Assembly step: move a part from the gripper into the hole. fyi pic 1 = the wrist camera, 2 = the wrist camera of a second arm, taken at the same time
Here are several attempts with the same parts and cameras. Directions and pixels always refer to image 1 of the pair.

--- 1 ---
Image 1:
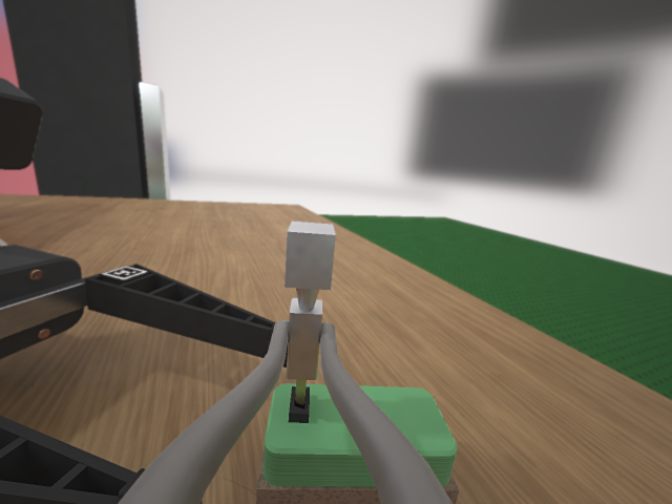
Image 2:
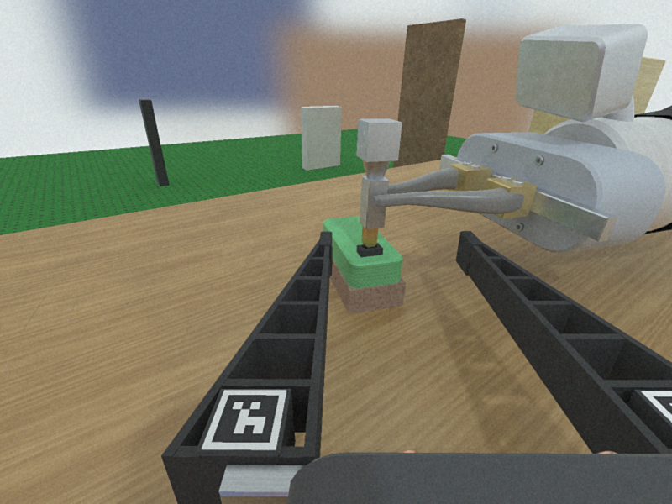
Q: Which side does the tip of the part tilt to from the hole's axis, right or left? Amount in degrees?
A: 0°
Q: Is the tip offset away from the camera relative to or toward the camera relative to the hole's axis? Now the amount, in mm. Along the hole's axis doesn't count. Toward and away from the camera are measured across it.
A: 0.0 mm
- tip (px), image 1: (300, 398)

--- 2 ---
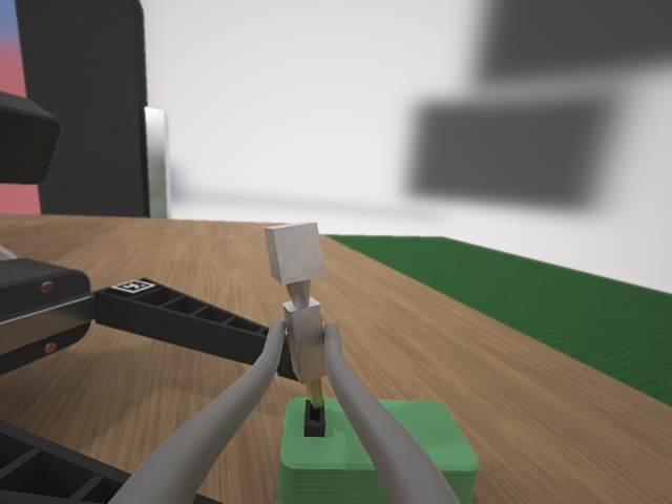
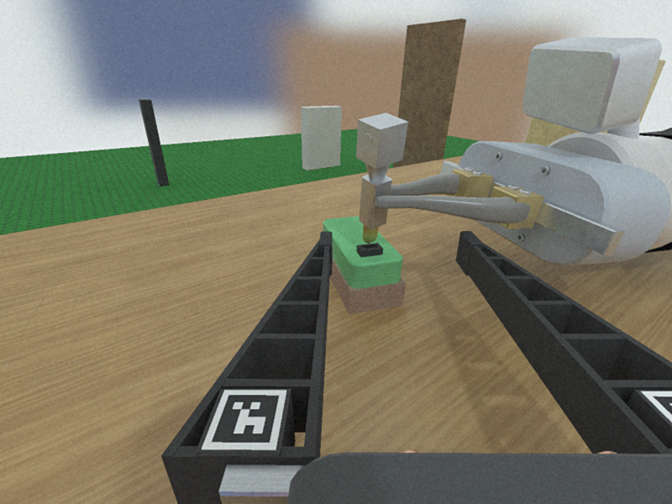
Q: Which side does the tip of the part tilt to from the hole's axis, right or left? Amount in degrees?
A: right, 12°
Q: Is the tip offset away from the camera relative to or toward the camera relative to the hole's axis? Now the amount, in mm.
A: 0.0 mm
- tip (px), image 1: (315, 404)

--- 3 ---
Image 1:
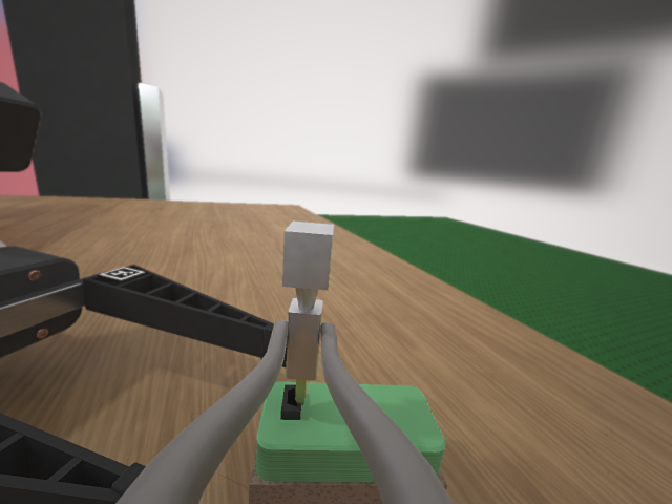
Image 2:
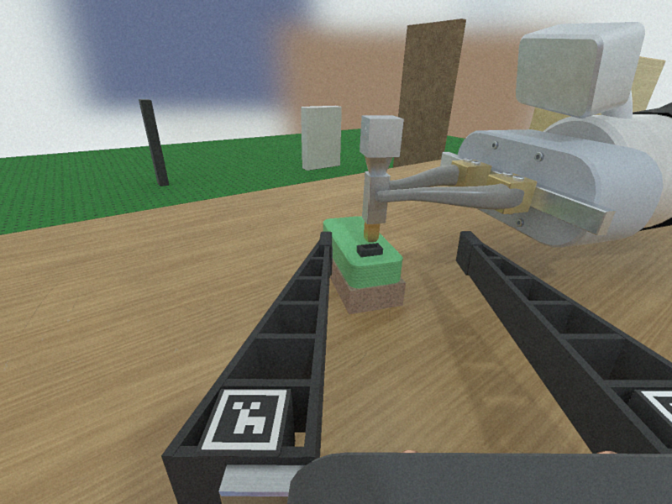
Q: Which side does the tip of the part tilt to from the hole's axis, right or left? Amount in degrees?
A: 0°
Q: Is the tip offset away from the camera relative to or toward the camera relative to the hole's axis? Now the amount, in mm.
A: toward, 2.4 mm
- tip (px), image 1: (300, 398)

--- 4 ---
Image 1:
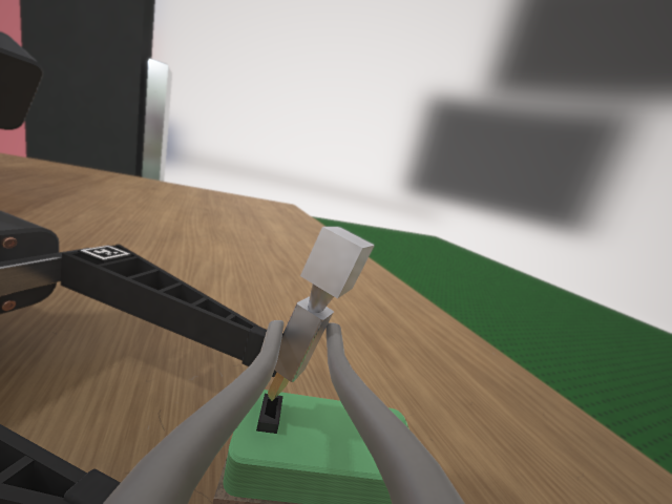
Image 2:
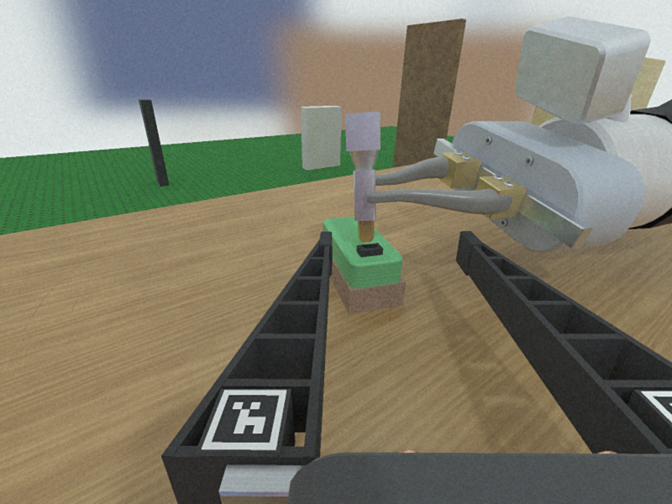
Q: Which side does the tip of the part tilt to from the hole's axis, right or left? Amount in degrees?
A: left, 12°
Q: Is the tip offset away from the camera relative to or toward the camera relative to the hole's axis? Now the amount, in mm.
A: away, 2.7 mm
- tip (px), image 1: (274, 394)

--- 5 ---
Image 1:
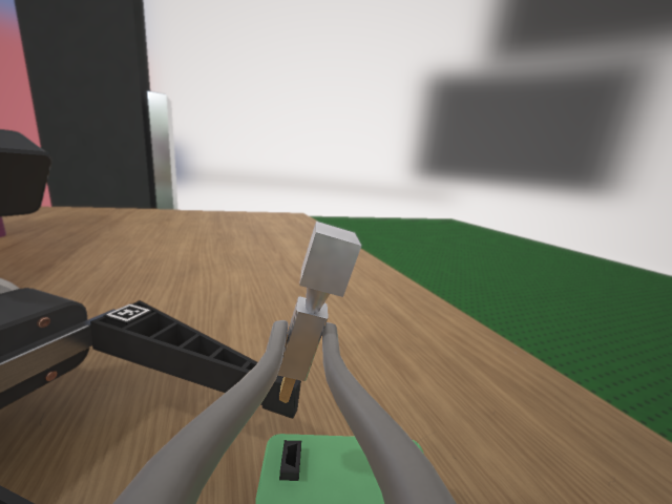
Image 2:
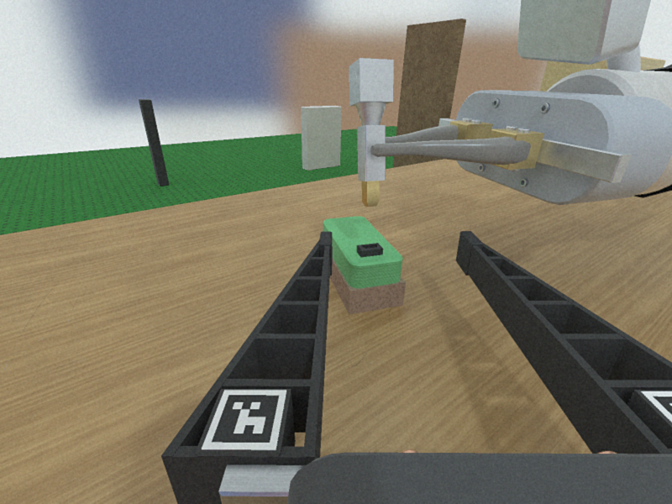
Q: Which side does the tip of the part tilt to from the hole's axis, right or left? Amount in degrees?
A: left, 13°
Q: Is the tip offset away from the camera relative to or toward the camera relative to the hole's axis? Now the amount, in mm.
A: away, 2.9 mm
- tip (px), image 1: (283, 395)
